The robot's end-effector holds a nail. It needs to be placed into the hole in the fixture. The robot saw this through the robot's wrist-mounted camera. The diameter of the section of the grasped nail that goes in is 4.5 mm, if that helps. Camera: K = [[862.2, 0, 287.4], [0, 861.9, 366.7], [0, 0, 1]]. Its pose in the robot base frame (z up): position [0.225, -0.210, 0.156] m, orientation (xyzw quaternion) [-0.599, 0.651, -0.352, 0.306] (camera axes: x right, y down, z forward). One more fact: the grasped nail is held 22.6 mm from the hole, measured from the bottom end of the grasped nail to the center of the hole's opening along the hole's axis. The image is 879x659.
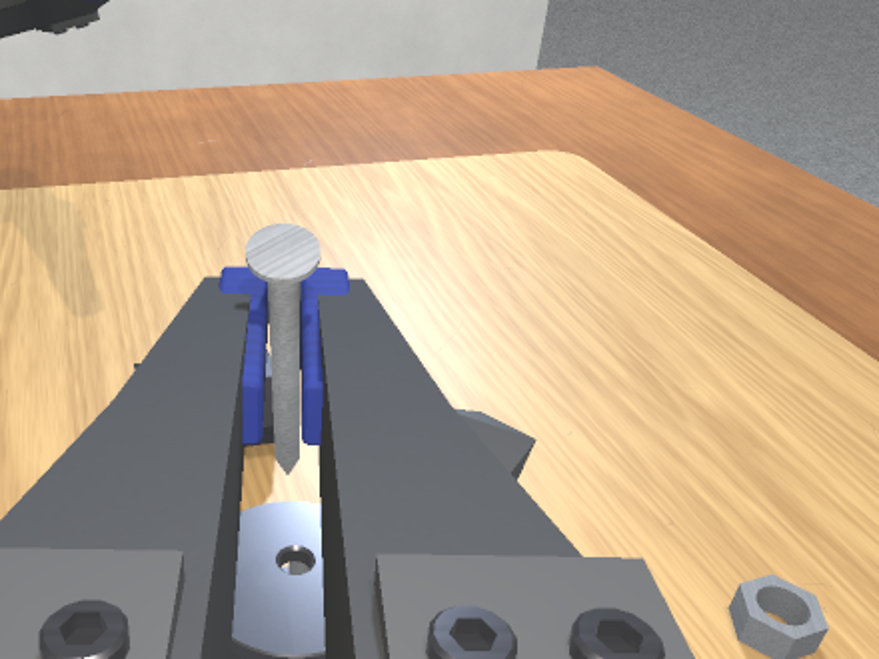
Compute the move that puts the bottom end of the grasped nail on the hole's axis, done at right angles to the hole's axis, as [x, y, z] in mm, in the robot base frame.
[-0.9, -2.0, 0.0]
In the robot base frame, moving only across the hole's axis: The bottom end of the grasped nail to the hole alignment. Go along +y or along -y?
-y
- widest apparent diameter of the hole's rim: 33 px
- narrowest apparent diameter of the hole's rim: 25 px
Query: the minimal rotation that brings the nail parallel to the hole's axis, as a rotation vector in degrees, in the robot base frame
[4, 20, 0]
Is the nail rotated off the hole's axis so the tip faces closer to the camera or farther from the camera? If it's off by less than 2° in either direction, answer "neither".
farther
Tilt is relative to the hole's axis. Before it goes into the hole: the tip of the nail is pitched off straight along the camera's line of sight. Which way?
Away from the lens
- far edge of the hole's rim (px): (295, 547)
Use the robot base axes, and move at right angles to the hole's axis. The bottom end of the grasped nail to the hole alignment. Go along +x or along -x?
-x
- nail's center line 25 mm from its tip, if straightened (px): (291, 363)
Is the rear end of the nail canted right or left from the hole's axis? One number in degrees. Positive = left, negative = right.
1
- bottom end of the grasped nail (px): (287, 473)
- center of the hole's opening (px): (295, 559)
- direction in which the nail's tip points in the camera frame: [0.01, 0.58, 0.81]
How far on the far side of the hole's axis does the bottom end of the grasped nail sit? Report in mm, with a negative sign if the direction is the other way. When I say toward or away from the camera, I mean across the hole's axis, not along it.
0.6
